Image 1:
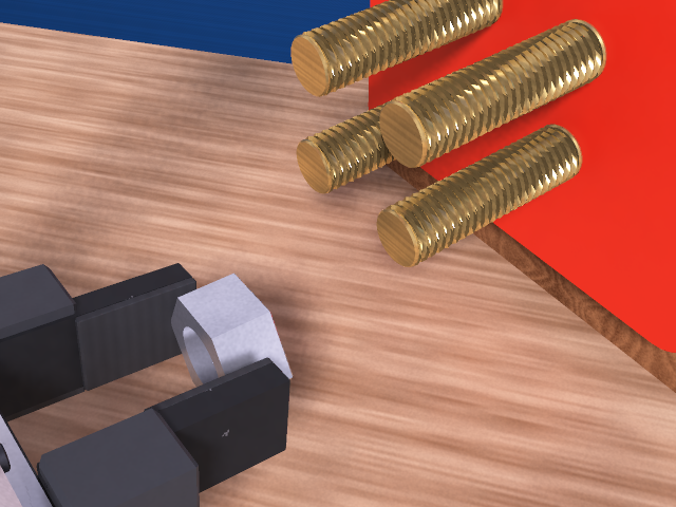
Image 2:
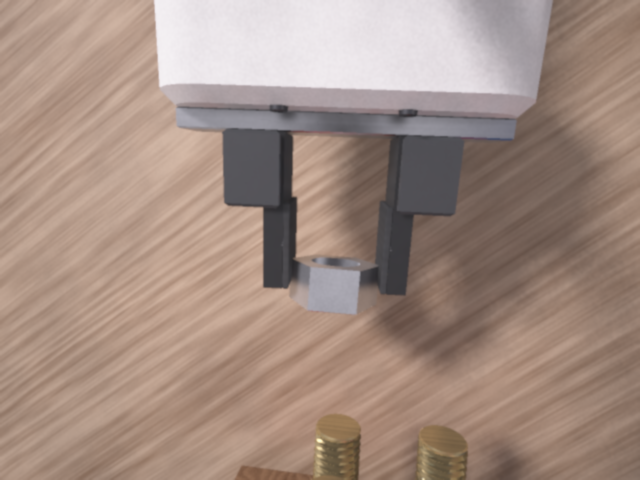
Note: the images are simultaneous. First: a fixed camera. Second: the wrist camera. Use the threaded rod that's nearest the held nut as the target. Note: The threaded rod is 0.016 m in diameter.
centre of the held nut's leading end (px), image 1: x=257, y=335
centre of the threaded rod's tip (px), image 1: x=395, y=239
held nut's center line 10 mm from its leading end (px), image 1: x=216, y=354
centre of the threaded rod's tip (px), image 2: x=338, y=425
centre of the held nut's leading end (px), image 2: x=332, y=301
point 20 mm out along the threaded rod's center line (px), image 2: x=341, y=368
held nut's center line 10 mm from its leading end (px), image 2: x=334, y=272
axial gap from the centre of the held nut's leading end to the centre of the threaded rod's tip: 4.24 cm
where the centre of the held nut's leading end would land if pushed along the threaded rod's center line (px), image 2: x=325, y=422
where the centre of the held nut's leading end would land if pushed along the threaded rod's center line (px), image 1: x=407, y=253
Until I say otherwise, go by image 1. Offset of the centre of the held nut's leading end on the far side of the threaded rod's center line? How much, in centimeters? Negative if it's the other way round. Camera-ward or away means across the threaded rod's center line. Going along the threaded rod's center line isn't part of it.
-0.18
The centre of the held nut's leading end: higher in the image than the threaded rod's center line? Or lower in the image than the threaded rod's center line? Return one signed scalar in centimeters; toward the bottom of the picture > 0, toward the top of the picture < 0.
0.43
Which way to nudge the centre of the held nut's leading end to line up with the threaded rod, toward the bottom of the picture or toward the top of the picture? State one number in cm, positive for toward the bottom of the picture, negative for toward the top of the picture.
-0.43
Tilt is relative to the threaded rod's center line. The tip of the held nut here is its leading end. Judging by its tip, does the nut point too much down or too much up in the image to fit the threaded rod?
down
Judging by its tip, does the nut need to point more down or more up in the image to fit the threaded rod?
up
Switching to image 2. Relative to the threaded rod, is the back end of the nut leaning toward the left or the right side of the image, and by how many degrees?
Toward the right side, 2 degrees
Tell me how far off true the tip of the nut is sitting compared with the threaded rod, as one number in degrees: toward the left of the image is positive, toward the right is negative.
2°
